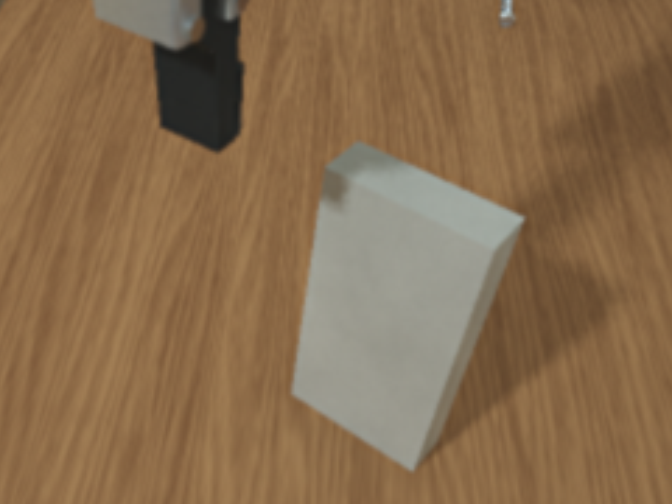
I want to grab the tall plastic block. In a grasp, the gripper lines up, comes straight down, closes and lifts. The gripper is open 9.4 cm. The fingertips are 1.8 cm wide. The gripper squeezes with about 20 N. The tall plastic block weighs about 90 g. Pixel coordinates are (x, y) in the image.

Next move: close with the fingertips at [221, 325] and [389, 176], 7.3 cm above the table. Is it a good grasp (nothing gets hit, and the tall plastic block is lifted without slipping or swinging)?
Yes.
